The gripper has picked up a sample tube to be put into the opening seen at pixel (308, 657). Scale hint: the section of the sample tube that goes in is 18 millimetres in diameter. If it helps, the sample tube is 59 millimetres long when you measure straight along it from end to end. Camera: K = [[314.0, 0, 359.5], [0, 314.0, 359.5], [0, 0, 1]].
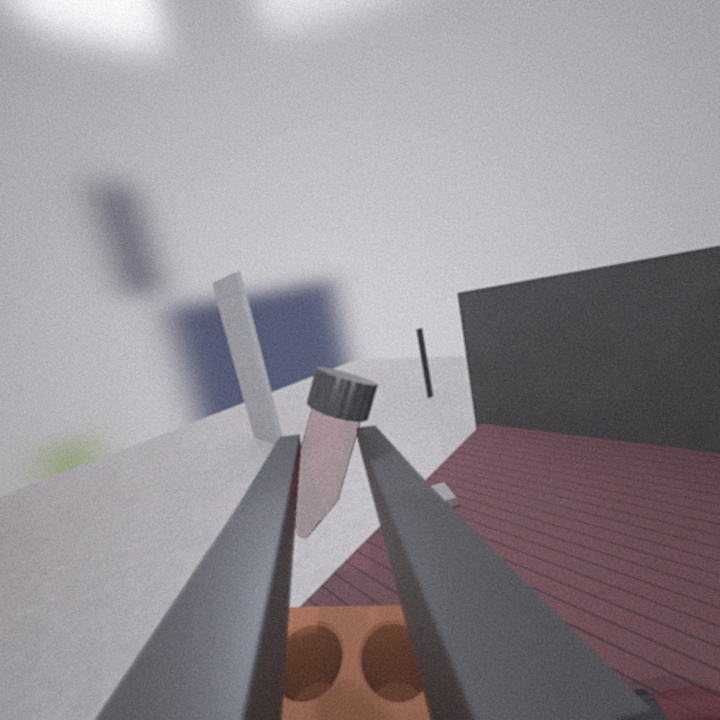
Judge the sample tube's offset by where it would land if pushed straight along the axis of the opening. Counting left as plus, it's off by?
-3.0 mm
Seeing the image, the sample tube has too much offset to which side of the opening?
The right
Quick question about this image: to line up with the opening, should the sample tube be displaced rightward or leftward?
It should be displaced leftward.
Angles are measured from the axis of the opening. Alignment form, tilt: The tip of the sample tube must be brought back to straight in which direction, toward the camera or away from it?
The tip must be brought back 2° away from the camera.
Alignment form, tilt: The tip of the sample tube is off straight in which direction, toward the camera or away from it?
The tip is off straight by 2° toward the camera.
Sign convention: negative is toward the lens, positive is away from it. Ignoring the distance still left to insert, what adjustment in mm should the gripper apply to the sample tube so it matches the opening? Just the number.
-18.9
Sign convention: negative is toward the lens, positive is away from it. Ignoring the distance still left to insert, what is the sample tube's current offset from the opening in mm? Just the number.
18.9
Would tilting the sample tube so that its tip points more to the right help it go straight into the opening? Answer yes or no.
yes
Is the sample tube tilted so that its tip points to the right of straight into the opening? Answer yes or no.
no
